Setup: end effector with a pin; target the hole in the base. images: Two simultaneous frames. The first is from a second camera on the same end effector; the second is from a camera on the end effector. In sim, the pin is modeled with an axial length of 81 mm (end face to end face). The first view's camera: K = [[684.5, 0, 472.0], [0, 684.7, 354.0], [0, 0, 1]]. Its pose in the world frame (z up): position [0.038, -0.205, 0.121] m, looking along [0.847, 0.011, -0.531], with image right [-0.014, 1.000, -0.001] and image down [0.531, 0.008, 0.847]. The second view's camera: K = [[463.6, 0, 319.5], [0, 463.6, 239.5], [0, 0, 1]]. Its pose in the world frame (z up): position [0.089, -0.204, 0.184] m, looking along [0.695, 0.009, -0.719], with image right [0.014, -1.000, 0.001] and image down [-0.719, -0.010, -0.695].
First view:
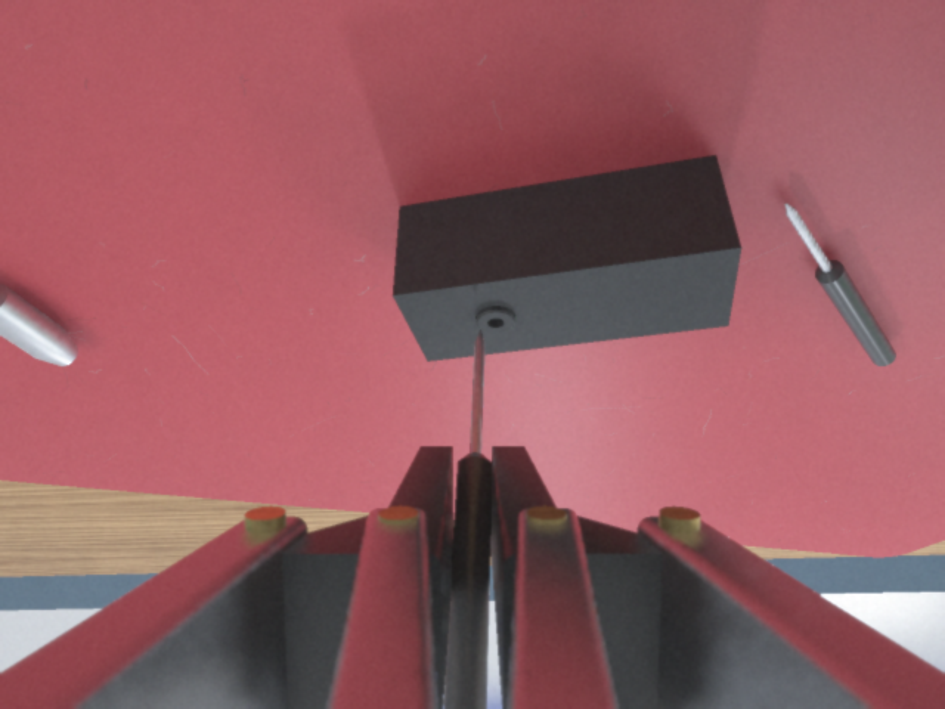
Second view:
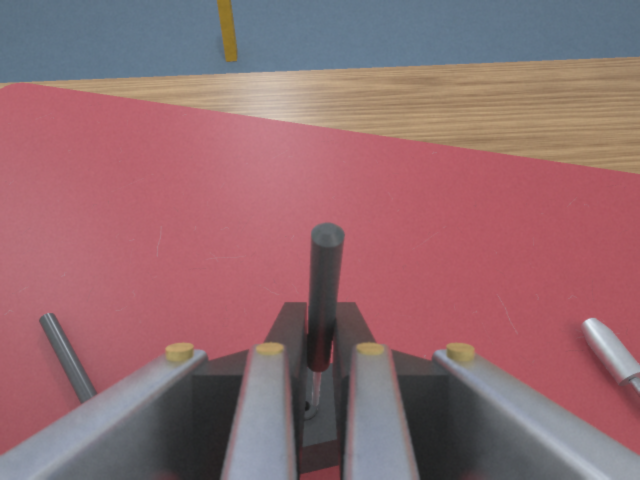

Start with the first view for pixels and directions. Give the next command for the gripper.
Tilt the pin's tail end 2° right, pivoting on its leading end. Shift the pin 3.2 mm right and 1.6 mm away from the camera. Then slide it straight in.
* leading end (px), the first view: (480, 330)
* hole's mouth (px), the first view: (495, 323)
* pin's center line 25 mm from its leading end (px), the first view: (476, 441)
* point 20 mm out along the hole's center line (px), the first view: (497, 409)
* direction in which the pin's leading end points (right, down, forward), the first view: [0.04, -0.83, 0.55]
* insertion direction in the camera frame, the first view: [0.00, -0.85, 0.53]
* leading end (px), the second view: (314, 406)
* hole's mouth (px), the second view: (304, 406)
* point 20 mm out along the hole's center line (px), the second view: (303, 376)
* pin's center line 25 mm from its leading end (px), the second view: (317, 369)
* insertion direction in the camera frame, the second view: [0.00, 0.69, 0.72]
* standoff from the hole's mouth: 2.7 mm
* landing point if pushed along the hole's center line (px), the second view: (314, 410)
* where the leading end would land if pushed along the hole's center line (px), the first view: (480, 319)
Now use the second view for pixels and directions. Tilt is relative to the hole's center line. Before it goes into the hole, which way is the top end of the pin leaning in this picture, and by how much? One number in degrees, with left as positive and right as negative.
-2°
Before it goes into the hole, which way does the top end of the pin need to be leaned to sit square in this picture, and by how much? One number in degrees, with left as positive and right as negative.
2°
